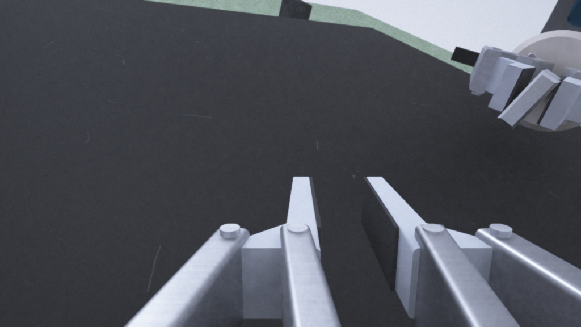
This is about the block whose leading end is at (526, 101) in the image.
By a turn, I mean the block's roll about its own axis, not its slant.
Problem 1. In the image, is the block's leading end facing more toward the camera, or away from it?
Toward
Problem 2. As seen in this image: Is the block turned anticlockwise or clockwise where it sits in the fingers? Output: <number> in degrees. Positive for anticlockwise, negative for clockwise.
-17.5
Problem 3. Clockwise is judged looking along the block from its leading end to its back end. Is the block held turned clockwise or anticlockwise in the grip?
Clockwise
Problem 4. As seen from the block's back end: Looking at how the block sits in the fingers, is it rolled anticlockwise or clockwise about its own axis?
Anticlockwise
